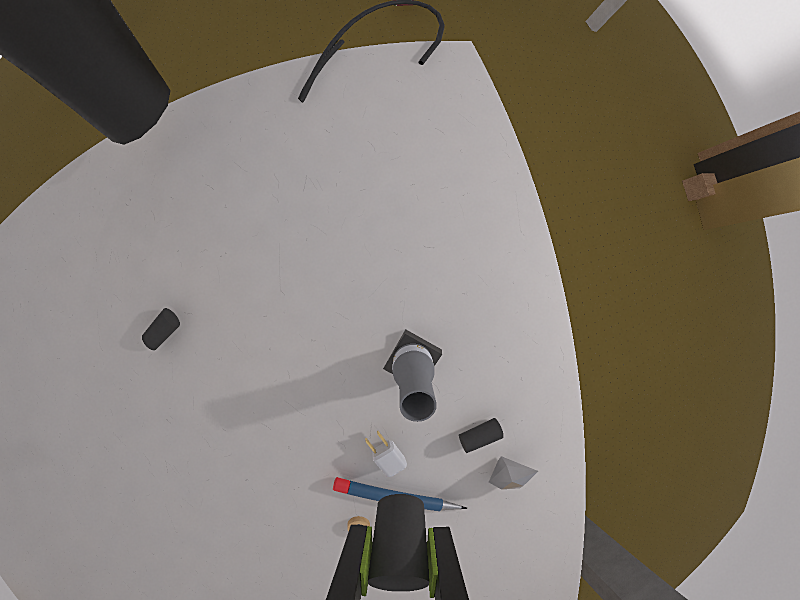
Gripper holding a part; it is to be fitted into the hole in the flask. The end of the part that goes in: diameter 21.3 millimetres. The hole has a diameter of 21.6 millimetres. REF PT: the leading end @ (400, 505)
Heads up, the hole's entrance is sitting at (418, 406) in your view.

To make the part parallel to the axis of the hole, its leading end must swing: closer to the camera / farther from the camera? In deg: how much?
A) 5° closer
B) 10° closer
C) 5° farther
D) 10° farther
D
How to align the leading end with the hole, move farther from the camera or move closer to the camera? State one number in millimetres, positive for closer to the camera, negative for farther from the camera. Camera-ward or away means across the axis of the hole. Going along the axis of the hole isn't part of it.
+2.9
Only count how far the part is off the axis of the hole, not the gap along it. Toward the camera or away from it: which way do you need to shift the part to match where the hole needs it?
Toward
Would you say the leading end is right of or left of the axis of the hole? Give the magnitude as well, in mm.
left, 12.7 mm
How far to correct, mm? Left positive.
-12.7 mm
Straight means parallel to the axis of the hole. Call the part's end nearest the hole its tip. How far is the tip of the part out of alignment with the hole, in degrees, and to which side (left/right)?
3 degrees, right
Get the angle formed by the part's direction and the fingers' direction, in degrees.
22°
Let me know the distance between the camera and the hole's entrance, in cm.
20.9 cm
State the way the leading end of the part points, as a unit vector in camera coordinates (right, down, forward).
[0.02, -0.36, 0.93]
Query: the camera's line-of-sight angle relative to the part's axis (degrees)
59°
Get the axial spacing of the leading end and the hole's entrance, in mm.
82.9 mm
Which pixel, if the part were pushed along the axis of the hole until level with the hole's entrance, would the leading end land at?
(399, 411)
